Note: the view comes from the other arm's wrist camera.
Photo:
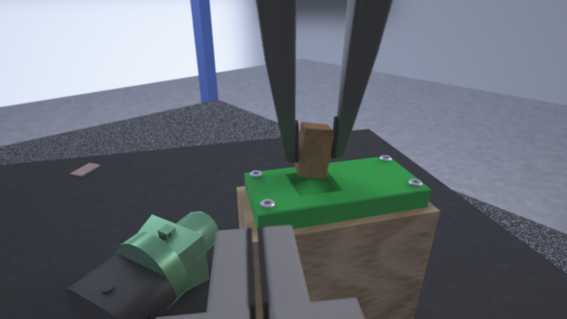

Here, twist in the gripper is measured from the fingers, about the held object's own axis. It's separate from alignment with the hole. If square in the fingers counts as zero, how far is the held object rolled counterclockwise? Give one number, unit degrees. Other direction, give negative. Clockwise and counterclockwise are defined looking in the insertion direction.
1
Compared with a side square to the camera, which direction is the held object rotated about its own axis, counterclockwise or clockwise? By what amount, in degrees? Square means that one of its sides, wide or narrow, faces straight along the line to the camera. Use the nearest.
Counterclockwise, 14°
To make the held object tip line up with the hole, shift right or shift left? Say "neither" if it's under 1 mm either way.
Right
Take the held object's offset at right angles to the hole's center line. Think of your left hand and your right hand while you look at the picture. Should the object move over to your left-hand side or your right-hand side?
It should move over to the right-hand side.
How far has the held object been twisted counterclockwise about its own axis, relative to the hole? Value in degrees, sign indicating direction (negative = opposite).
-9
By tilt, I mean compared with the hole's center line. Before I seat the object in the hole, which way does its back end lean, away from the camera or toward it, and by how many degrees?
Away from the camera, by 9 degrees.
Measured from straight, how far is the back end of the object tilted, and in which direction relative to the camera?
9°, away from the camera
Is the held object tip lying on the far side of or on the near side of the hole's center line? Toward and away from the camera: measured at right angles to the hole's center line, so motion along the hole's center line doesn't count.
Far side
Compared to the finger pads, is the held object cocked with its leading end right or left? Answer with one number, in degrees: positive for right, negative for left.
-11
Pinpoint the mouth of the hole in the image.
[312, 181]
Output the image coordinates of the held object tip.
[309, 173]
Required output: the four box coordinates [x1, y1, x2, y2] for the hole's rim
[288, 170, 339, 194]
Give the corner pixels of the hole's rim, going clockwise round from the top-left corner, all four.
[288, 175], [324, 170], [339, 189], [299, 194]
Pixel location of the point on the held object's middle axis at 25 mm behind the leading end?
[317, 126]
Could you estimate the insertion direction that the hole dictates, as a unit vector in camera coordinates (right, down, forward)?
[0.00, 0.90, 0.44]
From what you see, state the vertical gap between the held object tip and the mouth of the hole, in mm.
2.1 mm
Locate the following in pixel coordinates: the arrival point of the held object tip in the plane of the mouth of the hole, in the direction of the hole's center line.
[309, 176]
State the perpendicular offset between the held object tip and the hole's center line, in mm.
5.7 mm
